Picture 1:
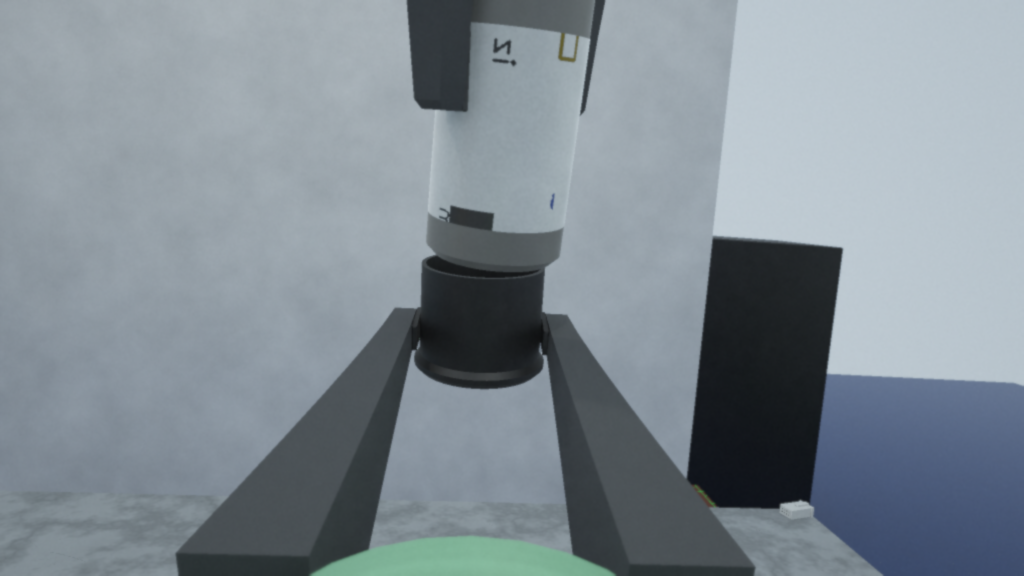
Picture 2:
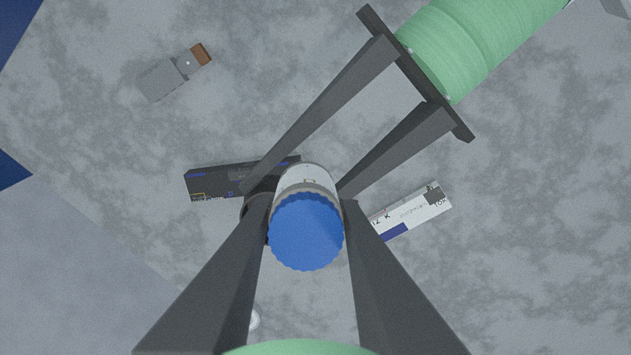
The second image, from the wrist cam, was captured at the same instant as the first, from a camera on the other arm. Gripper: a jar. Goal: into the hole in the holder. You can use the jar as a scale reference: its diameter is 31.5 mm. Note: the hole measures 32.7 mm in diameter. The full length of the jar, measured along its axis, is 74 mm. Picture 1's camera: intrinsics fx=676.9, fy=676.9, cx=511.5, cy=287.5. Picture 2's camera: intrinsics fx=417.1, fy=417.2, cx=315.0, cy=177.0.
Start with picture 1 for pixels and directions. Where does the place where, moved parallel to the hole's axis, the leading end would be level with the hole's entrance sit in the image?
(490, 293)
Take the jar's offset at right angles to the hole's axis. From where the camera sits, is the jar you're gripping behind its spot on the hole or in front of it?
In front
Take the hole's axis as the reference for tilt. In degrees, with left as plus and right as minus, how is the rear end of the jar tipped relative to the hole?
-3°
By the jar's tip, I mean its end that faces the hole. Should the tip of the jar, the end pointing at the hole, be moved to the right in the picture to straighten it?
Yes
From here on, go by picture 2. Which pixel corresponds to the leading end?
(306, 187)
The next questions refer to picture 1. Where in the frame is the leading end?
(492, 254)
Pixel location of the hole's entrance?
(483, 264)
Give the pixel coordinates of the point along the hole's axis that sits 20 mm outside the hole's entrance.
(486, 193)
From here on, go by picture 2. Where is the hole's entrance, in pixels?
(268, 219)
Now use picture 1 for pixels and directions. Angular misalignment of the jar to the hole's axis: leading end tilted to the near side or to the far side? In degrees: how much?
3 deg to the far side
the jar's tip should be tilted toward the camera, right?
yes
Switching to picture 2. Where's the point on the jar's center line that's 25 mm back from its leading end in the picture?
(306, 200)
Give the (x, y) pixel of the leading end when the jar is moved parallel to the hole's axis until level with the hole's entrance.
(306, 182)
